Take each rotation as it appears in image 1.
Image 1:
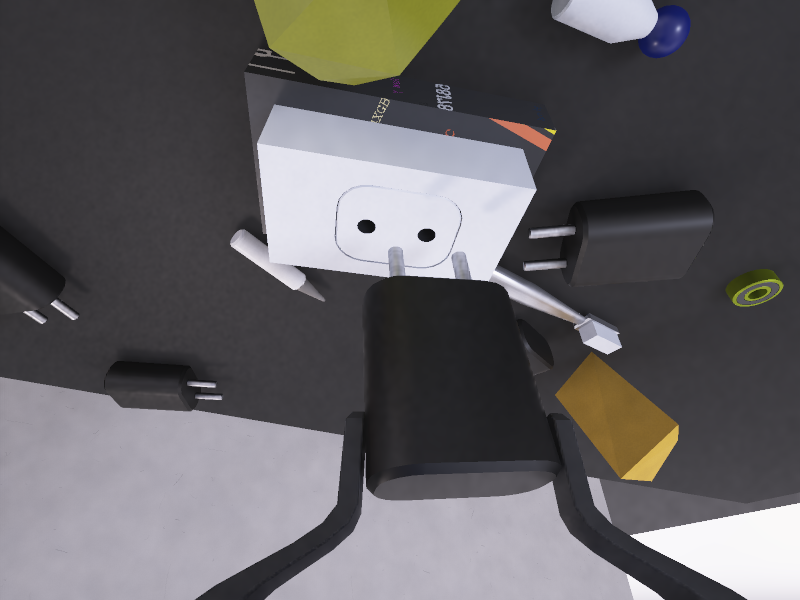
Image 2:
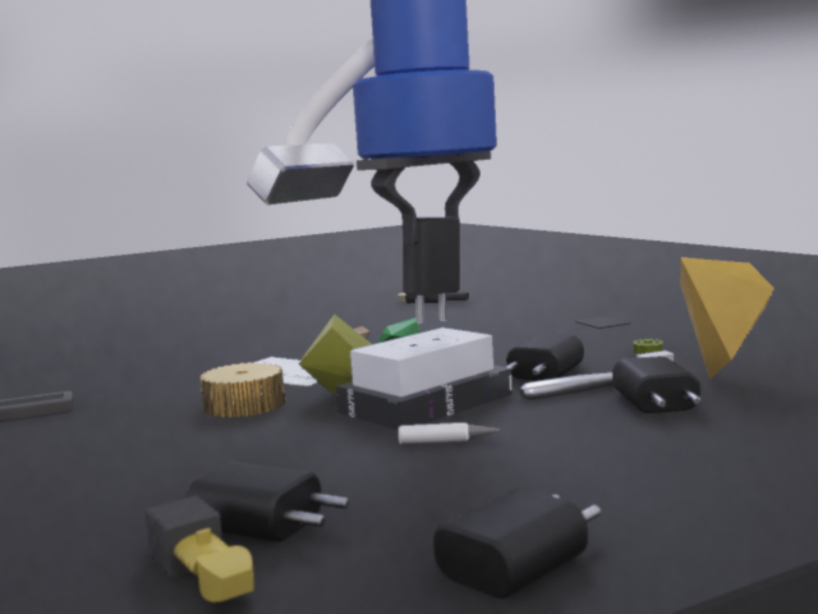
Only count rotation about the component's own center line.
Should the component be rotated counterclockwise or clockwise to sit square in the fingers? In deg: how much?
10° counterclockwise
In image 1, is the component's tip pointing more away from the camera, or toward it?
away
